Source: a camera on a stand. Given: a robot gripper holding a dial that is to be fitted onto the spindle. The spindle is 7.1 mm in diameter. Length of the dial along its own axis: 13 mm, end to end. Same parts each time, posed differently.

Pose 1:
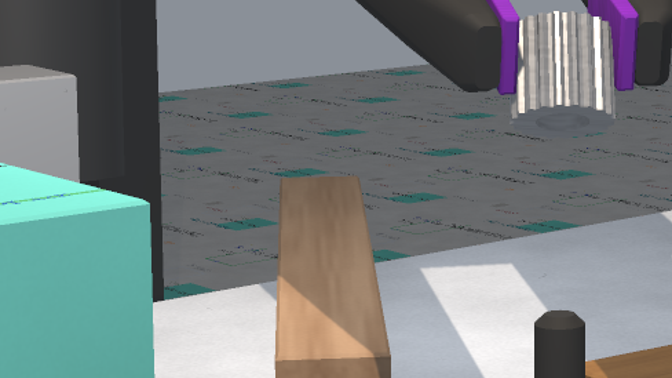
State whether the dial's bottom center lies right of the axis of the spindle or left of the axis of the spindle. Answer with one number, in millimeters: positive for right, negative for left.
0.5
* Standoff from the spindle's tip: 26.9 mm

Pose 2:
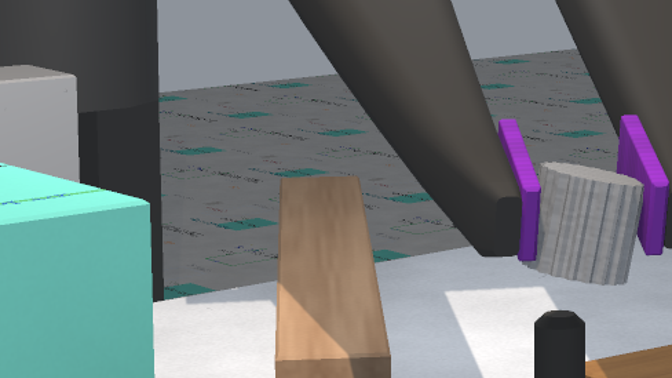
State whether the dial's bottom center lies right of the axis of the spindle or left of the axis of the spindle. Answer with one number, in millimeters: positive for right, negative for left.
2.0
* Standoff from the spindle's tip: 8.3 mm

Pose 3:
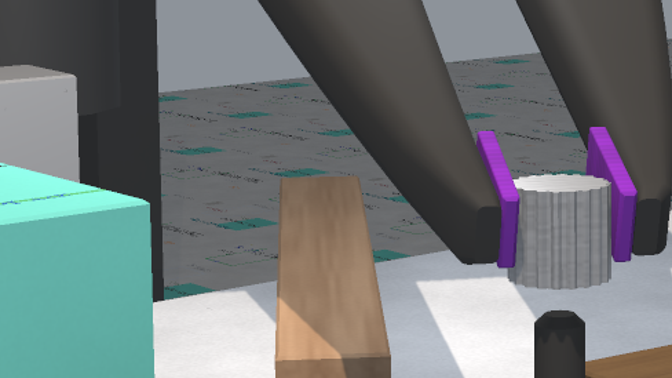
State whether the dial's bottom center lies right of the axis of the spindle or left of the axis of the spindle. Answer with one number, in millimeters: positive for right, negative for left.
0.0
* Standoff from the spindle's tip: 4.9 mm

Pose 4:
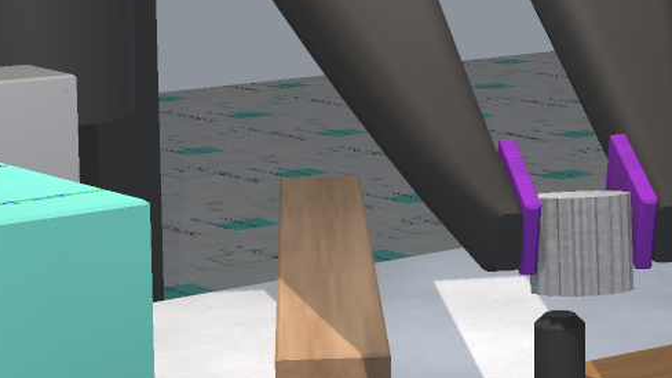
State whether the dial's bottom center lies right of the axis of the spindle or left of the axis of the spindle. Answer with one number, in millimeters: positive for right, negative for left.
3.1
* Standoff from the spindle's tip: 3.0 mm

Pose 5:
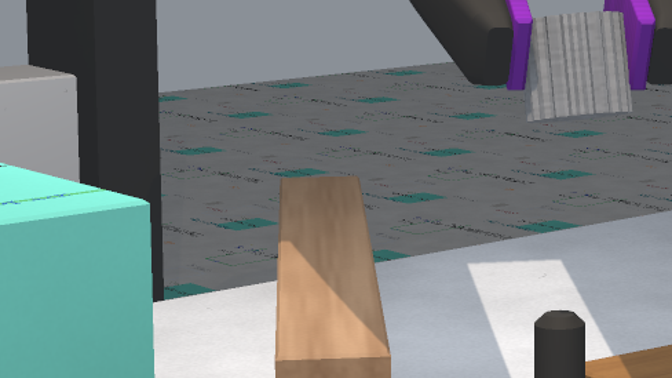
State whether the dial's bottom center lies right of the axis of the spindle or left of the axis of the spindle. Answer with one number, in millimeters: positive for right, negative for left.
2.8
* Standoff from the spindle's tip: 28.2 mm

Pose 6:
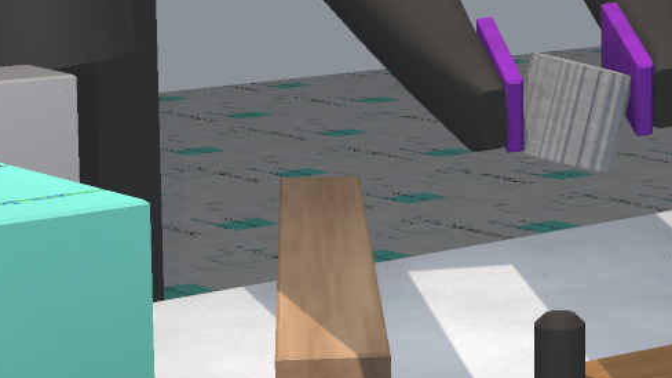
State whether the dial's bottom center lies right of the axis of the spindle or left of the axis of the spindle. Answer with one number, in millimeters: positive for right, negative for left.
0.2
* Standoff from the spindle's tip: 21.6 mm

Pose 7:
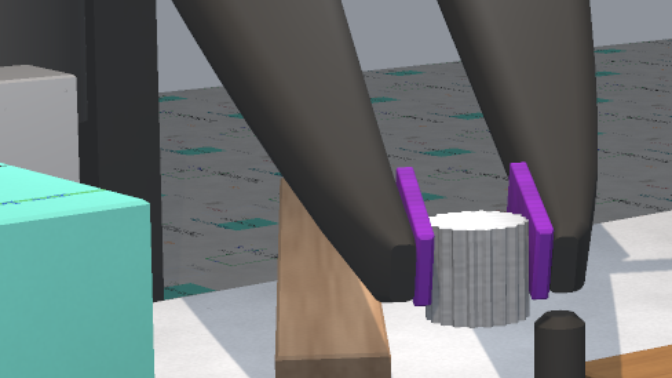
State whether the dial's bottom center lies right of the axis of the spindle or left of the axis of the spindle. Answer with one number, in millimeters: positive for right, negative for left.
-11.2
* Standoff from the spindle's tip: 0.2 mm
